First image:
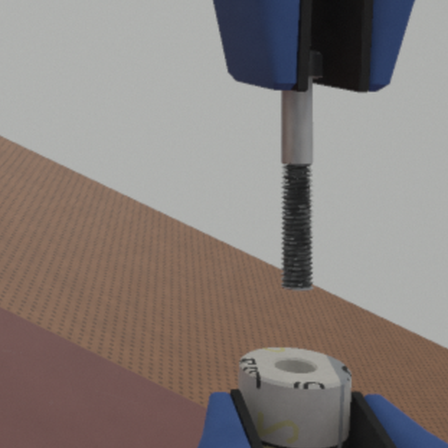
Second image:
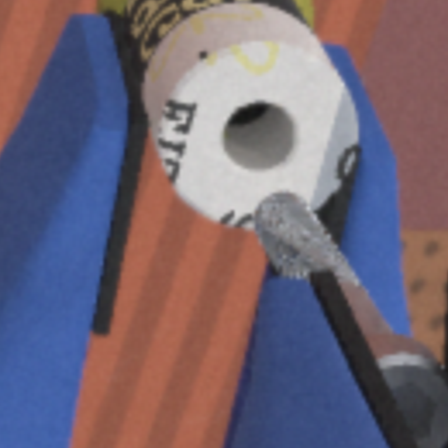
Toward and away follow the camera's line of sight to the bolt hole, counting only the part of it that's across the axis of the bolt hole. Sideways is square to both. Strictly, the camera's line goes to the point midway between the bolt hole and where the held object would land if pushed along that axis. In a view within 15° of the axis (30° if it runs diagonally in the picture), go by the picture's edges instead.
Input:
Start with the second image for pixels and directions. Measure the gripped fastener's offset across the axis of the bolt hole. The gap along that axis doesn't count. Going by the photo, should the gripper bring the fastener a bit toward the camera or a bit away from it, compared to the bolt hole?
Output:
A bit toward the camera, 0.7 mm.

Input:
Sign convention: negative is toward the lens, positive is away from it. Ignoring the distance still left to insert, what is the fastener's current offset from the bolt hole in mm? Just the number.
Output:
0.7

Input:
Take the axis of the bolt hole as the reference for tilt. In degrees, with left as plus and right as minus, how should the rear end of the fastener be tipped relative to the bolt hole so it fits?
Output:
+3.0°

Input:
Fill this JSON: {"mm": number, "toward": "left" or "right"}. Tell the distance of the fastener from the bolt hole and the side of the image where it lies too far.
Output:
{"mm": 1.0, "toward": "left"}

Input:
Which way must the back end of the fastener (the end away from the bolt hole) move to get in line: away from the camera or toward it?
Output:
Away from the camera
